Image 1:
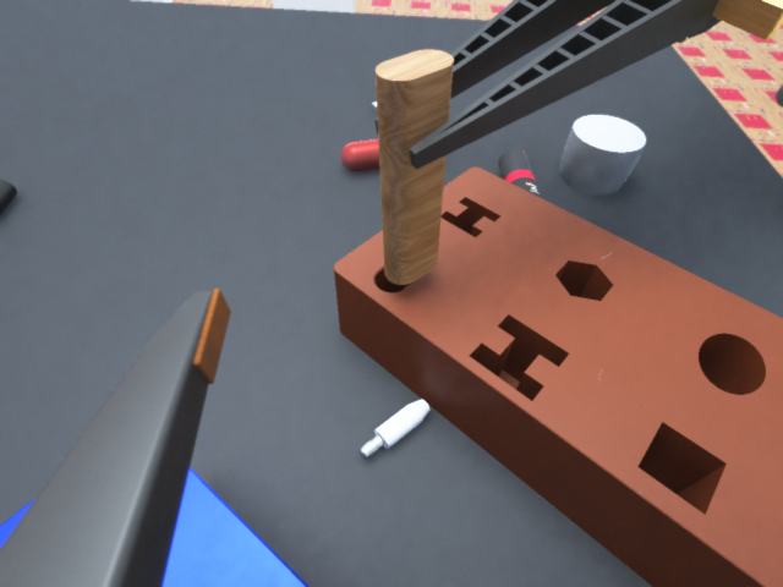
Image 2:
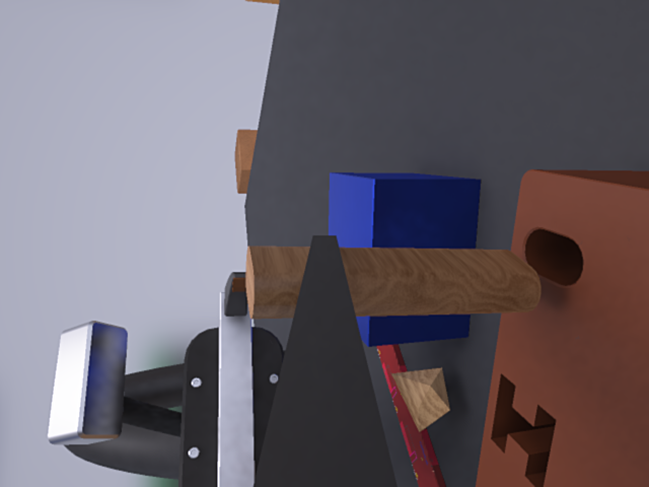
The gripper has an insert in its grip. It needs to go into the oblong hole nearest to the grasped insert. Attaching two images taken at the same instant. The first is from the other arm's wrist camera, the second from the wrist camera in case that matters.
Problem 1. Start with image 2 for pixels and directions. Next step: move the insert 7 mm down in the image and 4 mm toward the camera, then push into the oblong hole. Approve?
Not yet. That move goes the wrong way. Tilt the insert's rear end 3 degrees down in the image, pivoting on its tip. Twist it 10 degrees counterclockwise, as seen from its rear end. Shift the insert 7 mm up in the image and 4 mm toward the camera. Then slide it straight in.
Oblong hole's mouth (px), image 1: (399, 272)
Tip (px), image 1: (411, 266)
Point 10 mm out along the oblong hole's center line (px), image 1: (400, 257)
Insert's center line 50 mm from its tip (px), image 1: (413, 166)
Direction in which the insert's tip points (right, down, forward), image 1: [0.02, 0.66, 0.75]
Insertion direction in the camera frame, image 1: [-0.03, 0.65, 0.76]
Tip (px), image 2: (514, 279)
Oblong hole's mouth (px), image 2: (550, 256)
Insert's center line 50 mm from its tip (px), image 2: (367, 280)
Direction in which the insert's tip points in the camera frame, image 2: [0.97, 0.02, 0.25]
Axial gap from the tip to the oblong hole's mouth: 11 mm
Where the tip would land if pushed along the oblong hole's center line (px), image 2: (543, 278)
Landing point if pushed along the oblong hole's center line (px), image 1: (409, 283)
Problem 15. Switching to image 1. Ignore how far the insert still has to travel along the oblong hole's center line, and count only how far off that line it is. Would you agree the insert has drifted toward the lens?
Yes
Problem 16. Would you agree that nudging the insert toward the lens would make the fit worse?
Yes
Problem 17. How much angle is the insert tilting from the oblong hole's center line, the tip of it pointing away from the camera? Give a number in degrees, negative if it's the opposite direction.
0
